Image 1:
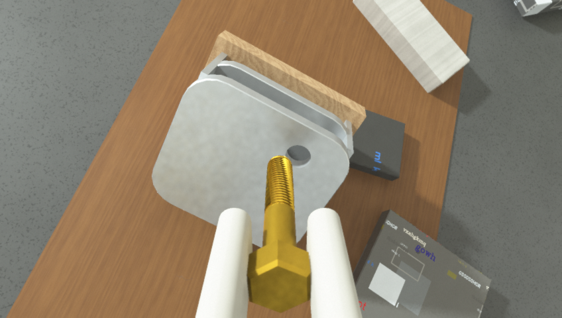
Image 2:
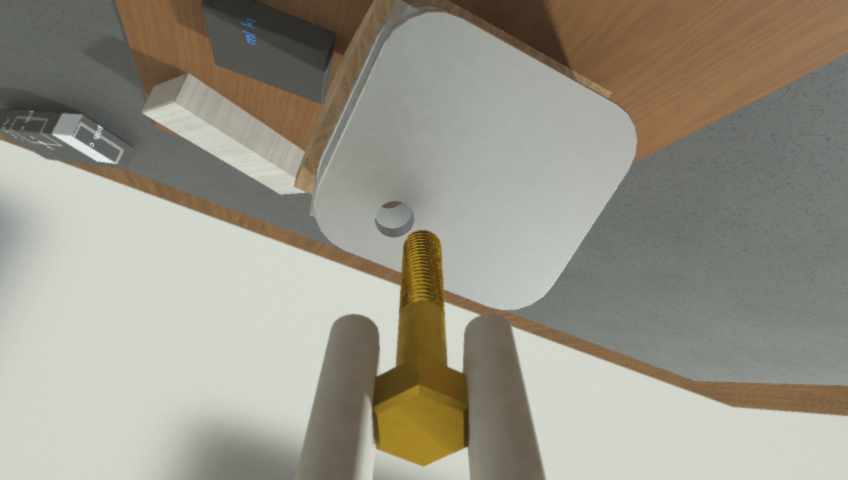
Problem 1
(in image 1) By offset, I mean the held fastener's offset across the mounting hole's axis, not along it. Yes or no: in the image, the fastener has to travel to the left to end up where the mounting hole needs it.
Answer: No
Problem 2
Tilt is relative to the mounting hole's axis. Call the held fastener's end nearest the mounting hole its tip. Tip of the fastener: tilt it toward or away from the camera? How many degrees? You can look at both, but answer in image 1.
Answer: Toward, 3°
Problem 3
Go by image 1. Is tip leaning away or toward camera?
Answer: away
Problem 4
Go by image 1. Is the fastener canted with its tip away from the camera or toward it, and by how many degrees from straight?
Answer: Tip away from the camera, 3°
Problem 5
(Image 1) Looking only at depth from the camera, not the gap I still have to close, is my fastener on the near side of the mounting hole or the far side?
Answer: It's on the near side.
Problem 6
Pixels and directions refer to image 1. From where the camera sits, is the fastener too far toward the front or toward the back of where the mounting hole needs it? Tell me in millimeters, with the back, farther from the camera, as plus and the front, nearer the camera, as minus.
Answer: -1 mm
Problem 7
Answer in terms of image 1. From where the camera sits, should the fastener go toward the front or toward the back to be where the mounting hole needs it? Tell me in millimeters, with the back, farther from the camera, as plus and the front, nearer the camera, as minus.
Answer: +1 mm
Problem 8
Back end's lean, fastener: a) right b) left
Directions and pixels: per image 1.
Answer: a
